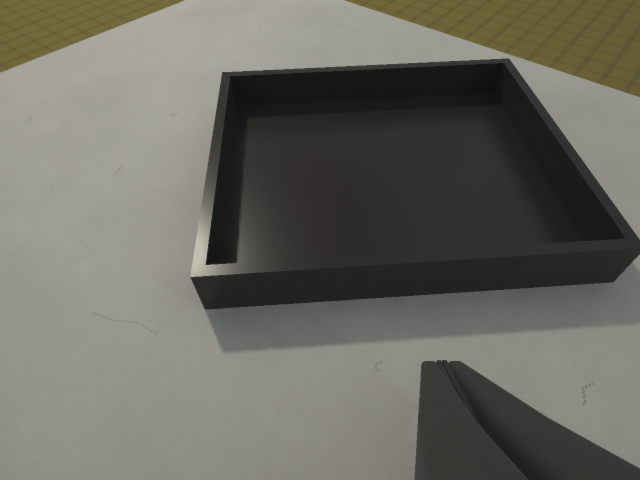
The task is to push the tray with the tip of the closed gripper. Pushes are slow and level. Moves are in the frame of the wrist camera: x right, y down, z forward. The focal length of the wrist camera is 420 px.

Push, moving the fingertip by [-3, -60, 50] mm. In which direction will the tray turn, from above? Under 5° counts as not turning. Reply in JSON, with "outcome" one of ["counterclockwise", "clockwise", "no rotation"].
{"outcome": "no rotation"}
